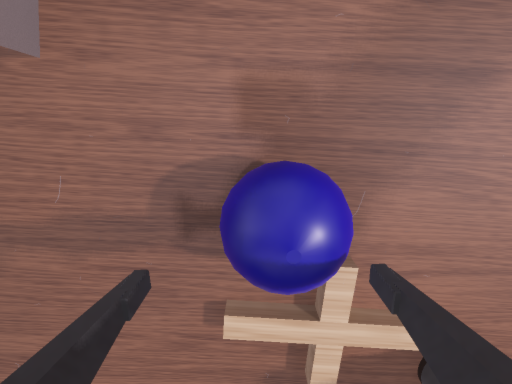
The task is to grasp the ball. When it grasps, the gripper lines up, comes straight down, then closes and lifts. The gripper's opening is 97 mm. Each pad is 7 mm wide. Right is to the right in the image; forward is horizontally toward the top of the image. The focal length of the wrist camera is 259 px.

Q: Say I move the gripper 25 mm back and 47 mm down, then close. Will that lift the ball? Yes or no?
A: No
